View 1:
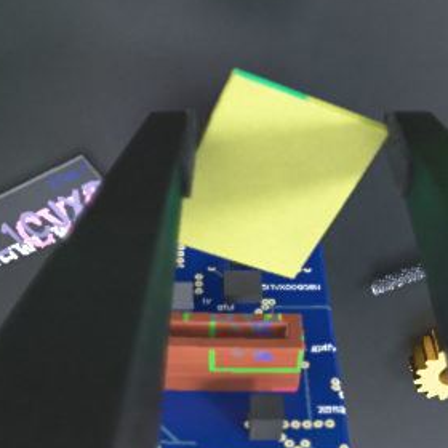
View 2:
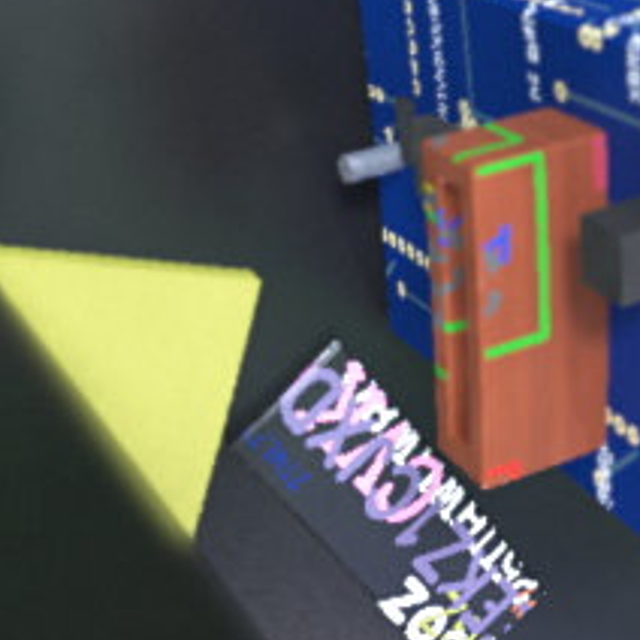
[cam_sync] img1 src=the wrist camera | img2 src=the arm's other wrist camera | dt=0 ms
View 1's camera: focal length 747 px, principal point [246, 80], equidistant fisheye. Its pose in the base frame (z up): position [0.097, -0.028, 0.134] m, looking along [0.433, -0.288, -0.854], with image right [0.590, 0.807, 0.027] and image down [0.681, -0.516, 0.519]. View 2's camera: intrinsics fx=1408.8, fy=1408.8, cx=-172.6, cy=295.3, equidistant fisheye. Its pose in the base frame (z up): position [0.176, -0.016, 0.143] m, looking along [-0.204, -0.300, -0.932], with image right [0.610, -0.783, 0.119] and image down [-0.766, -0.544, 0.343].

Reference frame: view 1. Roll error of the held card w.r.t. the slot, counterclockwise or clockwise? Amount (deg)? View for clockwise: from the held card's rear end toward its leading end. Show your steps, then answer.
Across its leading end, its midline runs from [156, 231] to [292, 274]
Matched to the slot, that would run from [156, 233] to [292, 273]
So it's rolled about 2° clockwise
Final answer: Clockwise, 2°

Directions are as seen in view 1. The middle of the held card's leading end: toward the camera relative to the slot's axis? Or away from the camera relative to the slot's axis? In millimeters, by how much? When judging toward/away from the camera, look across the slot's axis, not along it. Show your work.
View 1: leading end at [225, 254], slot at [221, 330]
View 2: leading end at [222, 413], slot at [455, 319]
Let g be the gap along the axis, d the offset away from view 1's camera, and s the offset to the right in view 1
s ≈ 0.2 mm
In view 1 it looks 12.4 mm out along the axis: 0.64 g + 0.77 d = 12.4
In view 2 it looks 20.3 mm out along the axis: 0.9 g + 0.38 d - 0.23 s = 20.3
Solving: g = 24.4 mm, d = -4.1 mm
Final answer: Toward, 4.1 mm

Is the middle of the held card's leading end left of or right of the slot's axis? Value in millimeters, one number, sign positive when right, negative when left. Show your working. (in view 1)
Leading end at [225, 254], slot at [221, 330]
Gap along the axis ≈ 24.4 mm
Pushed straight in, it lands at [221, 346]
Its miss has a component of 1.2 px right
Scale that way ≈ 5.38 px/mm
Offset = 1.2 / 5.38 = 0.2 mm
Final answer: +0.2
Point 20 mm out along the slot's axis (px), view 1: [224, 255]
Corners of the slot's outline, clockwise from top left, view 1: [154, 321], [286, 324], [288, 337], [153, 334]
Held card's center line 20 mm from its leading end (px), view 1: [277, 164]
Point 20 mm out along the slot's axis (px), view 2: [252, 380]
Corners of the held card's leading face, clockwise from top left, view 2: [252, 271], [262, 280], [191, 547], [183, 534]
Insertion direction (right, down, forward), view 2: [0.97, -0.25, 0.03]
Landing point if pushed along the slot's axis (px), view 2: [478, 336]

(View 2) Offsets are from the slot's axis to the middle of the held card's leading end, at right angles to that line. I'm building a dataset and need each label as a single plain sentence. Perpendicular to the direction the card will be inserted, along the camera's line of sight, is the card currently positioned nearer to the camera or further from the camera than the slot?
It is positioned nearer to the camera.
